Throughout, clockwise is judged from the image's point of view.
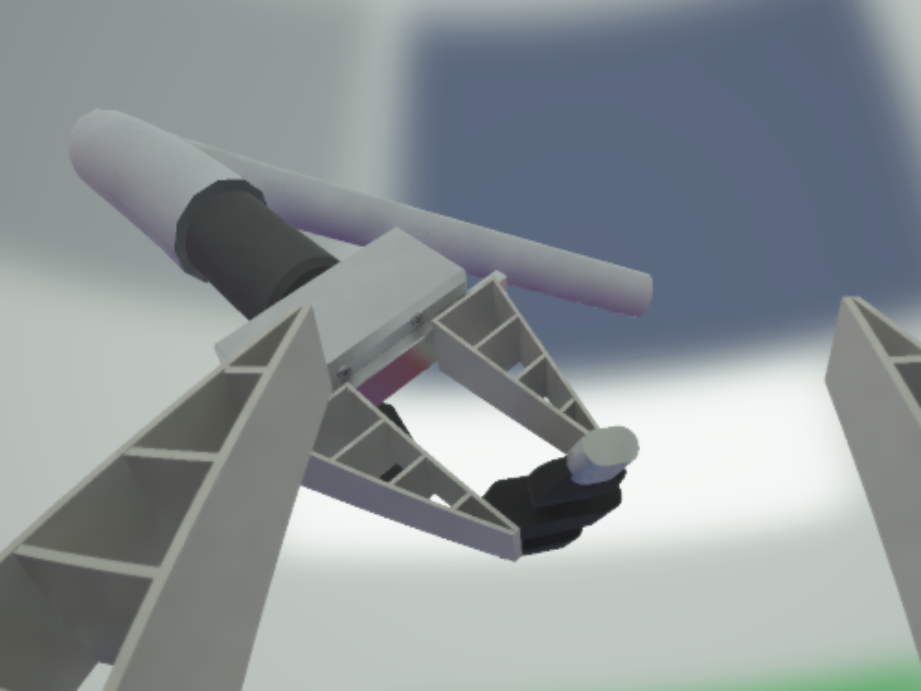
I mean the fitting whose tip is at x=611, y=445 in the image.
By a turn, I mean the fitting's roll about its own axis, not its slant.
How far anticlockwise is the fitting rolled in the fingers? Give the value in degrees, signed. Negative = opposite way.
-32
